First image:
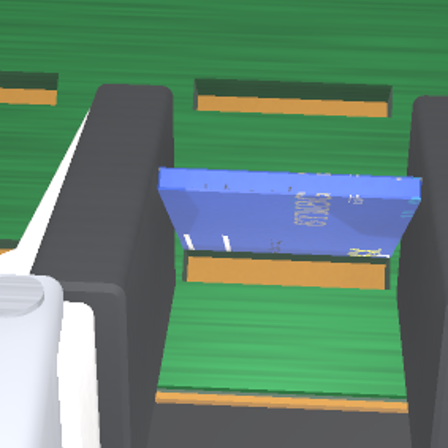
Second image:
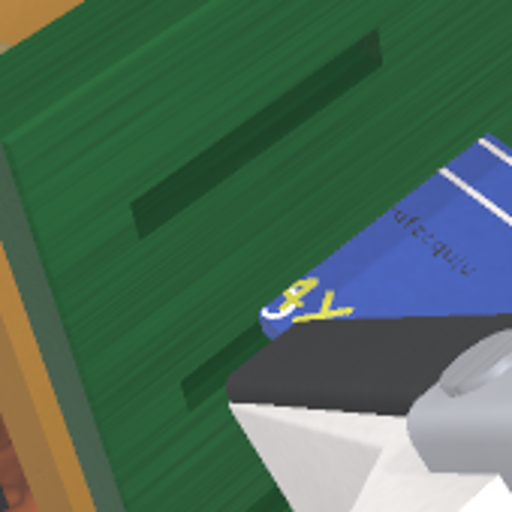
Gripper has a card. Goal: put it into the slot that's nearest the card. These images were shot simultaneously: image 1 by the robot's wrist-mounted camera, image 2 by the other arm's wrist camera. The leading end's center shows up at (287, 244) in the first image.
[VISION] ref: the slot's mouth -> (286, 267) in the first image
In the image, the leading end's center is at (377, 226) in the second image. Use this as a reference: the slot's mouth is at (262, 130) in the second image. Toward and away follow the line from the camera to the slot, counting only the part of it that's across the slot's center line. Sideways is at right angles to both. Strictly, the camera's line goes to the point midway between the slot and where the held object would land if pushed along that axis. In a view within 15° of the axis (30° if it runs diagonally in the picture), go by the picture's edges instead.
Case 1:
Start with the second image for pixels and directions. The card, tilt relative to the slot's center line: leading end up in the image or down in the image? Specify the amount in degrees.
0 degrees
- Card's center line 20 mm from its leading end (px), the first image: (288, 209)
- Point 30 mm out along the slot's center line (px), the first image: (288, 222)
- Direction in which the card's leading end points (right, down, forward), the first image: [0.01, 0.29, 0.96]
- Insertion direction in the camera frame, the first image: [0.01, 0.29, 0.96]
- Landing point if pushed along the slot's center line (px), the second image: (263, 134)
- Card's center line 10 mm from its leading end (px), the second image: (470, 301)
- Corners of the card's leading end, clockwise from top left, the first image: (184, 231), (390, 239), (390, 257), (183, 249)
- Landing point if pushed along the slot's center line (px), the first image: (286, 264)
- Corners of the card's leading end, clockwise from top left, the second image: (256, 311), (486, 131), (488, 149), (260, 329)
